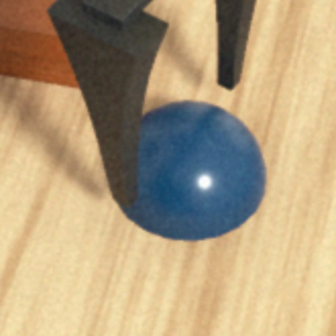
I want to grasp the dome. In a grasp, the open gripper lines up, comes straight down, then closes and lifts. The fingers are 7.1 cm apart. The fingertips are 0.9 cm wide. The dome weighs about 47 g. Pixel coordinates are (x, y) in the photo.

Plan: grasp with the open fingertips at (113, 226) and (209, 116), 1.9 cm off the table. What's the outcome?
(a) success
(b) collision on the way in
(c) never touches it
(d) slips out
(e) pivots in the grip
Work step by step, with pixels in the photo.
Way in: a finger hits the dome at (215, 107).
Answer: b
